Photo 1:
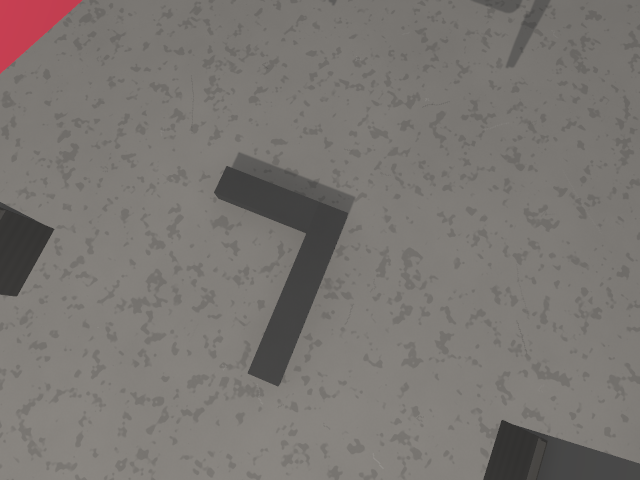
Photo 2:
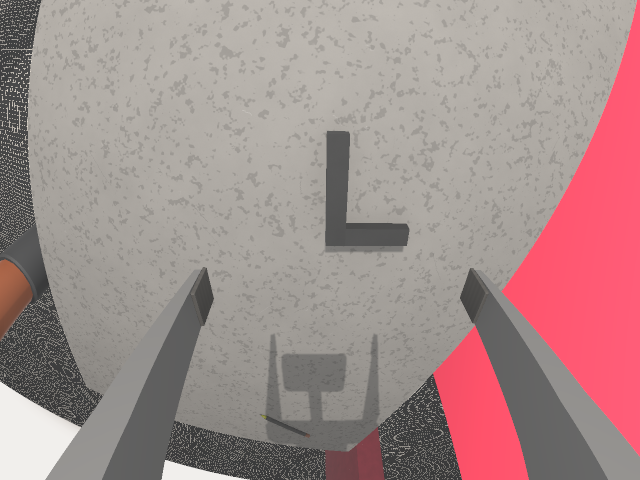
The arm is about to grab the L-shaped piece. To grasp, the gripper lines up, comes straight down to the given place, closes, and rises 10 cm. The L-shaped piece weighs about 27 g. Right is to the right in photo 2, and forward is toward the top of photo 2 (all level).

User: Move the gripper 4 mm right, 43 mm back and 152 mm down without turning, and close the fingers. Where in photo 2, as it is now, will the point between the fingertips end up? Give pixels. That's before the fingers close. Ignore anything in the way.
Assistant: (332, 209)

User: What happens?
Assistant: It's held firmly, and lifts cleanly.

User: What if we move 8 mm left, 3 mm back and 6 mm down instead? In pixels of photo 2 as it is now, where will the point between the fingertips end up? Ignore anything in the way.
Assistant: (318, 281)

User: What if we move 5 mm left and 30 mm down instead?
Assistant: (325, 241)

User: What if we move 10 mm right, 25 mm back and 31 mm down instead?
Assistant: (356, 285)

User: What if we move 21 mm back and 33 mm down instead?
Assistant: (335, 275)
